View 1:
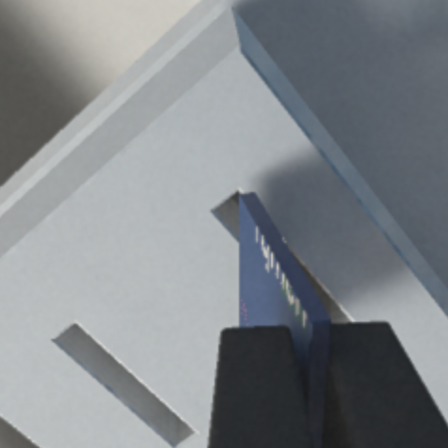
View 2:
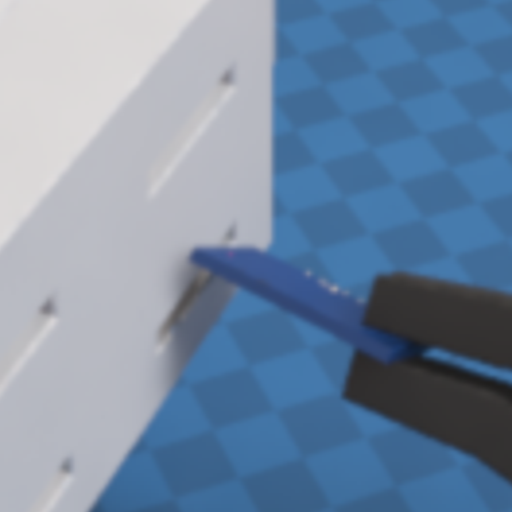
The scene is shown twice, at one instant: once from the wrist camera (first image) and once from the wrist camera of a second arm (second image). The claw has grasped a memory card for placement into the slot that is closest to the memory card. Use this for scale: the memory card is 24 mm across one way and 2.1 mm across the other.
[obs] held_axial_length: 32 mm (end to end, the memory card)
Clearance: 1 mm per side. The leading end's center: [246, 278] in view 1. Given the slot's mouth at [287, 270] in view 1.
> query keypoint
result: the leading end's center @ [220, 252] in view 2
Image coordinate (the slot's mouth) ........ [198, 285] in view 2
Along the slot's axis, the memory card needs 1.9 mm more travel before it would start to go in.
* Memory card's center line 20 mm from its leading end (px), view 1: [285, 359]
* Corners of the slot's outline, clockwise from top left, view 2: [235, 221], [236, 241], [158, 351], [157, 332]
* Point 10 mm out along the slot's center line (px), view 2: [260, 305]
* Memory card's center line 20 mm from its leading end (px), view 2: [339, 312]
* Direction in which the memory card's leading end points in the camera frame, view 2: [-0.83, -0.43, 0.34]
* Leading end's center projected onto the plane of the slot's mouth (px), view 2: [208, 248]
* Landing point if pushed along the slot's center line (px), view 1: [245, 271]
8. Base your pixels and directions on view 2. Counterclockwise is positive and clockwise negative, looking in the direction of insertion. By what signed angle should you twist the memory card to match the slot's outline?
+39°
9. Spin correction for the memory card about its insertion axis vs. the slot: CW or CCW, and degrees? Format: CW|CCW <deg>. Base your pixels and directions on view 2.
CCW 39
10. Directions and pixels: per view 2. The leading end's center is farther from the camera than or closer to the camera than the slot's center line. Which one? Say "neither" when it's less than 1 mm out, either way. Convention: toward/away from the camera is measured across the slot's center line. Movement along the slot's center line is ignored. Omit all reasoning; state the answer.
neither
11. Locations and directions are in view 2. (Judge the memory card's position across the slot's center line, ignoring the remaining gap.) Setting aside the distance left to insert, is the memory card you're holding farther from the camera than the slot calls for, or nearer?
Nearer
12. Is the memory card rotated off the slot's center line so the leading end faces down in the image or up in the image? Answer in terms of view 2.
Up
